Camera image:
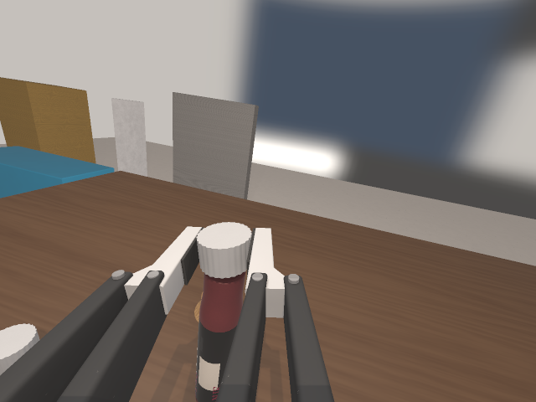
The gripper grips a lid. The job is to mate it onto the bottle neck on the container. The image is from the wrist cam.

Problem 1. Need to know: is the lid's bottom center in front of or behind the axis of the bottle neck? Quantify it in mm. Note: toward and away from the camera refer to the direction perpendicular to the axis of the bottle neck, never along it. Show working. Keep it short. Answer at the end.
Bottom at [226, 260], bottle neck at [225, 268]
Gap along the axis ≈ 6.2 mm
Pushed straight on, it lands at [225, 269]
Its miss has a component of 0.2 px toward the viewer
Scale that way ≈ 1.07 px/mm
Offset = 0.2 / 1.07 = 0.2 mm
Answer: 0.2 mm in front
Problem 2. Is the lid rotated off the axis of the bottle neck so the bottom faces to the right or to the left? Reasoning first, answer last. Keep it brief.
Bottom at [226, 260]
10 mm back along its center line: [225, 246]
If it were straight, that would be at [228, 247]
The difference has a component of 2.5 px to the left
At about 1.7 px/mm, that's 2.5 / 1.7 = 1.5 mm
Its tail end leans asin(1.5 / 10) = 9° that way, so its bottom points to the right
Answer: right
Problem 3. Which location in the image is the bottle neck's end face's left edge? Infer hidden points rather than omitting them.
[205, 267]
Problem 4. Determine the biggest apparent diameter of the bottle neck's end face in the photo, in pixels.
40
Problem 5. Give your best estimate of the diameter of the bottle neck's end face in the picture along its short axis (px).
26
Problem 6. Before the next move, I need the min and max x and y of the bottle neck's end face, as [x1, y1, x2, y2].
[205, 256, 245, 282]
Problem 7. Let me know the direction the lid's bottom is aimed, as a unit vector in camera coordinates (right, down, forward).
[0.00, 0.93, 0.36]
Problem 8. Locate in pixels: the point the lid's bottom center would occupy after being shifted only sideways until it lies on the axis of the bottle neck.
[226, 260]
